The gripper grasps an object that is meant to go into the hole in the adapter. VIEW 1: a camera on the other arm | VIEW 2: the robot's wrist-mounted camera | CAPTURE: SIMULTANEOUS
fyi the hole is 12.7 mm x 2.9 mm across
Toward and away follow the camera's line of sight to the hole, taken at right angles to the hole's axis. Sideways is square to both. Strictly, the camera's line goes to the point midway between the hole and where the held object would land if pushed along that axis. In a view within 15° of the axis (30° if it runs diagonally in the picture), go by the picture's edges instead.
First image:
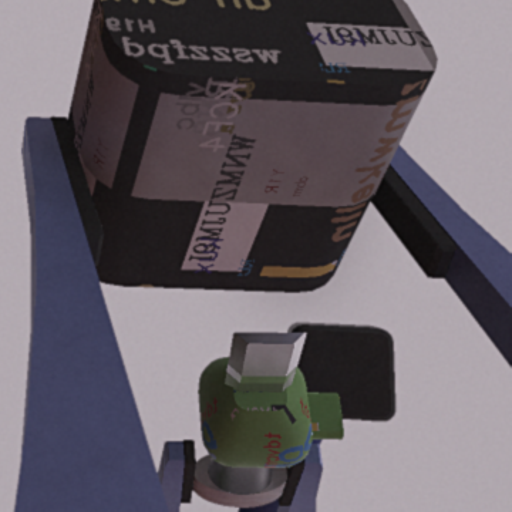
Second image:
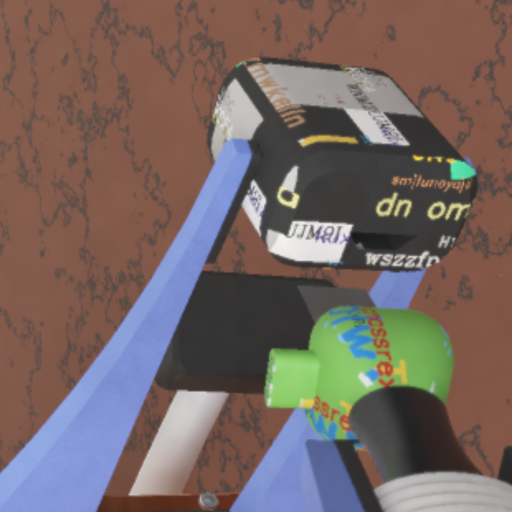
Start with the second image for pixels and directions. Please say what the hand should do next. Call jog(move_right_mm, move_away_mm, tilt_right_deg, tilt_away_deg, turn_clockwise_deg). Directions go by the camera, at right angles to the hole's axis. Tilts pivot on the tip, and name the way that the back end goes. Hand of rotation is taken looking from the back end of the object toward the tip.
jog(10.4, 14.9, 1, 18, 6)
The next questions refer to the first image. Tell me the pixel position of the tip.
(270, 338)
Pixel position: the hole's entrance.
(180, 257)
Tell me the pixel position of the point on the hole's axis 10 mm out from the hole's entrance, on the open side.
(163, 307)
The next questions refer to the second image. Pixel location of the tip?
(330, 292)
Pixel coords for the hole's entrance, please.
(380, 241)
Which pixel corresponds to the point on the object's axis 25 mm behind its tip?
(369, 365)
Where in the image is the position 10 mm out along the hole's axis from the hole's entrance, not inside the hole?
(405, 276)
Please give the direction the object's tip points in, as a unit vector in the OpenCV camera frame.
[-0.07, -0.45, 0.89]
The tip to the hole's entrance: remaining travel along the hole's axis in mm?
19.6 mm
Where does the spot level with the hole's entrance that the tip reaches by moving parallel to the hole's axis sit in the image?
(284, 219)
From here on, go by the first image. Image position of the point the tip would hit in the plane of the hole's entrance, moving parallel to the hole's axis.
(313, 244)
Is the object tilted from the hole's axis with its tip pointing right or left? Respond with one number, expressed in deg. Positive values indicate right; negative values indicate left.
-5.9
